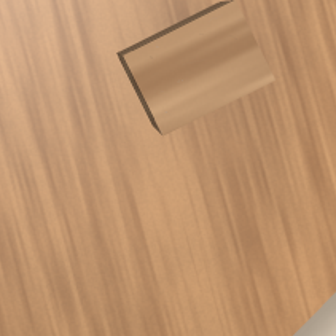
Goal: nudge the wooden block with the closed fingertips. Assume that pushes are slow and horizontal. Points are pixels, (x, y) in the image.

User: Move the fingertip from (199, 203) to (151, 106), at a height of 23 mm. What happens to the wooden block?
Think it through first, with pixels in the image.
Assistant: In the image, it goes mostly up.
The center of mass is at (192, 66).
The push's line passes left of the center of mass.
Pushing up, left of the center of mass, turns it clockwise.
Answer: It slides, and turns clockwise by about 35° (seen from above).
